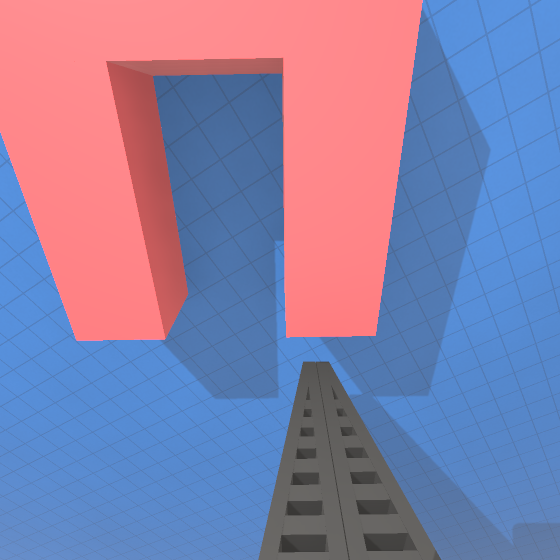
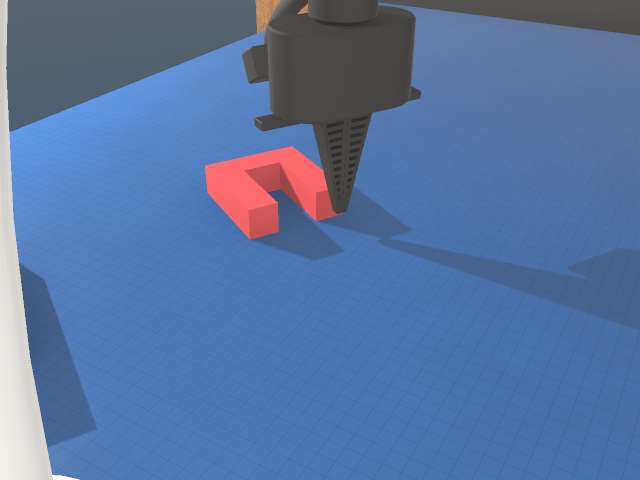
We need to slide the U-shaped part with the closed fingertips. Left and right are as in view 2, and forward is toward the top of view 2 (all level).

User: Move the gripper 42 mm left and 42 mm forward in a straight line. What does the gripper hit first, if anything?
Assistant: The U-shaped part
